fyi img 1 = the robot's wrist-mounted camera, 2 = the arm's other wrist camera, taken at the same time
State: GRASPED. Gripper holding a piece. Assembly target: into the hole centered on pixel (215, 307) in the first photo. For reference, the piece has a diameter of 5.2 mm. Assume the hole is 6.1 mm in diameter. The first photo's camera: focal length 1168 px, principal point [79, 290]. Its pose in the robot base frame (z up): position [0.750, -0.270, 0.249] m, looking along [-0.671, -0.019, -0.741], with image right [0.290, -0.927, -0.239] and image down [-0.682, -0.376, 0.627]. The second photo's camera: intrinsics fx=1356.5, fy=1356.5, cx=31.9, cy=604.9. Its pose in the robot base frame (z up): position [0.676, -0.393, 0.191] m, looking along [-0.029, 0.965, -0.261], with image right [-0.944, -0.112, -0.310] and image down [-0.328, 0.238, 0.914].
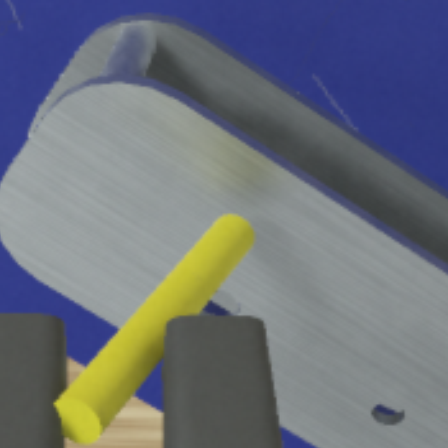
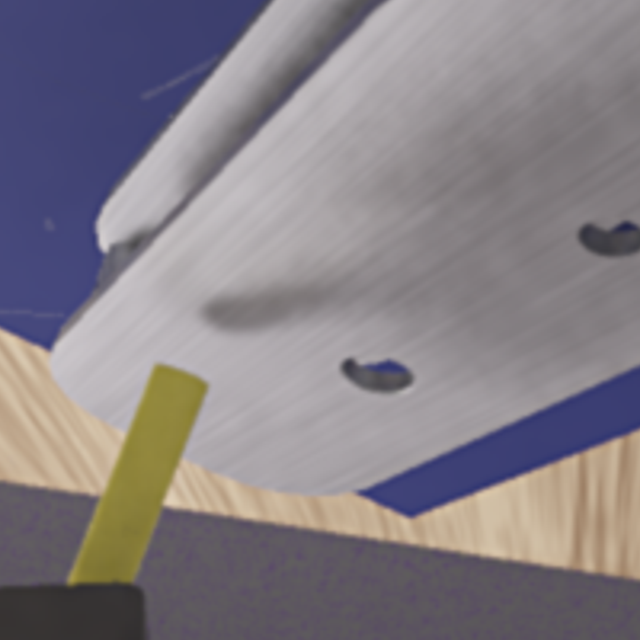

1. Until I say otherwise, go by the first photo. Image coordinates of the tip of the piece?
[234, 234]

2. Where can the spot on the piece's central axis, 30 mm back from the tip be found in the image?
[120, 368]

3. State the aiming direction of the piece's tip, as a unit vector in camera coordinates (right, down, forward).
[0.47, -0.48, 0.74]

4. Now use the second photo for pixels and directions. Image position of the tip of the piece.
[181, 375]

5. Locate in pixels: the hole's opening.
[377, 375]

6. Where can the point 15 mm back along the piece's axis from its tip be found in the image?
[117, 539]

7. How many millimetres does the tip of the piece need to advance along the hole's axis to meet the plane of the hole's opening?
4.5 mm

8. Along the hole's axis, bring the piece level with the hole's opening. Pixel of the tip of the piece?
[196, 329]

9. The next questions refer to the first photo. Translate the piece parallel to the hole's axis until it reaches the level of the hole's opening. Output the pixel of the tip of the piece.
[239, 212]

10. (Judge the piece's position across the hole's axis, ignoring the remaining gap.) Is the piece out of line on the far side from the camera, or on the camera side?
On the camera side, 15.8 mm.

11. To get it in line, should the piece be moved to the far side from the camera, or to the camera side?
To the far side from the camera, 15.8 mm.

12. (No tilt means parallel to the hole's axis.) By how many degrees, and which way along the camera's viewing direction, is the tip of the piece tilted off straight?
5° away from the camera

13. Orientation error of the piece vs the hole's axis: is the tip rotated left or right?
right

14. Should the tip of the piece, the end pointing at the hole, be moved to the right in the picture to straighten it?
No

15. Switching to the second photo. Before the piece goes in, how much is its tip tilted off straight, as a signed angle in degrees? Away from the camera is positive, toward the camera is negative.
-15°

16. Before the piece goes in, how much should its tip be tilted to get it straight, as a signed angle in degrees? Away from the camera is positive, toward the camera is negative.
+15°
